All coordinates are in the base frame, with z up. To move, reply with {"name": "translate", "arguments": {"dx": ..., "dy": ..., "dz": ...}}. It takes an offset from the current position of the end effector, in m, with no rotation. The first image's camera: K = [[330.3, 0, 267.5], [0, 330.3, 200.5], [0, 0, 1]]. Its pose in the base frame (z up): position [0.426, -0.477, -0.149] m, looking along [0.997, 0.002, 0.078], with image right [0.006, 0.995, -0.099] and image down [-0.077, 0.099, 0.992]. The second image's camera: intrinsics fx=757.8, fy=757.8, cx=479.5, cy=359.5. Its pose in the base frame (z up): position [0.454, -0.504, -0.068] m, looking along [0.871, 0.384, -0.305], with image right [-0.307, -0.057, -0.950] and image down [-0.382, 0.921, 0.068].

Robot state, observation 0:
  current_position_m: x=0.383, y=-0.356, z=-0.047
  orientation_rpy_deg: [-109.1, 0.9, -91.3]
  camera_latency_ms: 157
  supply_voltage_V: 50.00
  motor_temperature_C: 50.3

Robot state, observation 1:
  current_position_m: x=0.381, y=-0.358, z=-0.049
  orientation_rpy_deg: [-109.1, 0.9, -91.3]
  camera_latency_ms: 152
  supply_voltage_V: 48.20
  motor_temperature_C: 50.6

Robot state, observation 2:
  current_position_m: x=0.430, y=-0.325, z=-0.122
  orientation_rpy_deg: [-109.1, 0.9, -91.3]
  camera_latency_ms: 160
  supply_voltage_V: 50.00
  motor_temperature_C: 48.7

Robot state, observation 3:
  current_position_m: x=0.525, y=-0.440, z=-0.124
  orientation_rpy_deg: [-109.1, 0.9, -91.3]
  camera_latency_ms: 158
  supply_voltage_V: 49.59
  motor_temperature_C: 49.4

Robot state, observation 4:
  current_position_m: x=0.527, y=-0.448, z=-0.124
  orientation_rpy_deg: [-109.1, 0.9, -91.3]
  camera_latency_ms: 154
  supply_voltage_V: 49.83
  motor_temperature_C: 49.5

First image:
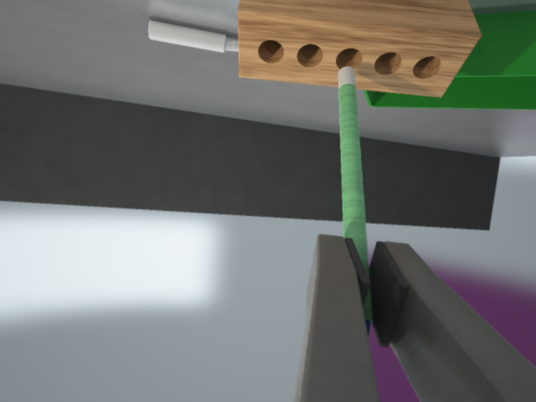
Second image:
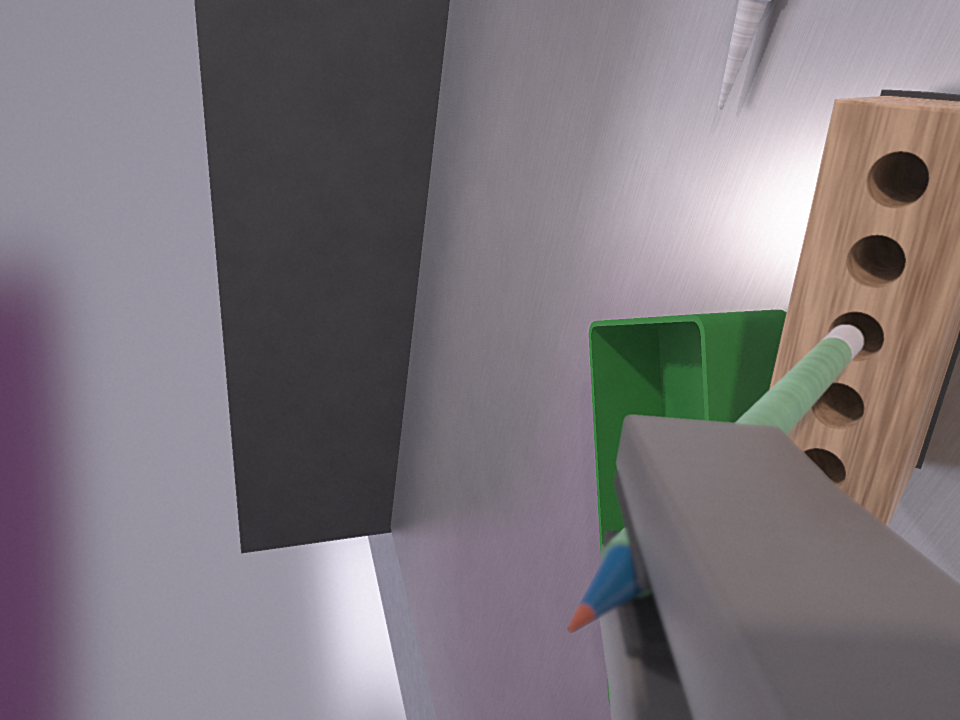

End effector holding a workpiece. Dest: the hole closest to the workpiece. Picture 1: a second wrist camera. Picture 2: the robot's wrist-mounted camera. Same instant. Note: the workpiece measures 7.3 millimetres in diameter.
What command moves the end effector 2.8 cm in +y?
{"name": "translate", "arguments": {"dx": 0.000, "dy": 0.028, "dz": 0.000}}

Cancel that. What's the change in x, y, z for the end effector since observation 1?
x=0.146, y=-0.090, z=-0.075
